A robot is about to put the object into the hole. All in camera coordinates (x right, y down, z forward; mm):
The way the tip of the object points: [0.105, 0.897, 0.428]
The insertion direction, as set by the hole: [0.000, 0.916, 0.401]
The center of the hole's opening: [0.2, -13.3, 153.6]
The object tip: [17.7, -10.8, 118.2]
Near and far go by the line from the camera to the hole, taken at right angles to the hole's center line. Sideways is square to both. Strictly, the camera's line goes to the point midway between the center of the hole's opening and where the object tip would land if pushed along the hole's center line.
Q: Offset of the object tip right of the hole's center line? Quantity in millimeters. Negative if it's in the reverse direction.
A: 19.7

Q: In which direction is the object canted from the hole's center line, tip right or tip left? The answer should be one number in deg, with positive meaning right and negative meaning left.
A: 6

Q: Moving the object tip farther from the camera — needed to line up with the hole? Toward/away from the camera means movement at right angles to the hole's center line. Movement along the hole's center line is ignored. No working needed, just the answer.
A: Yes

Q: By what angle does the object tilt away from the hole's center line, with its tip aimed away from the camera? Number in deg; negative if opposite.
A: 2
